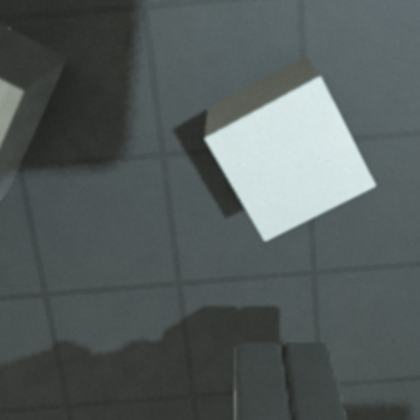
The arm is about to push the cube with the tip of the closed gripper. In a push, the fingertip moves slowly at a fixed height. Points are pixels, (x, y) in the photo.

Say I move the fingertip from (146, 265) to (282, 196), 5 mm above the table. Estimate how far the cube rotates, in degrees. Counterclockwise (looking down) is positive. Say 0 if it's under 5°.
44
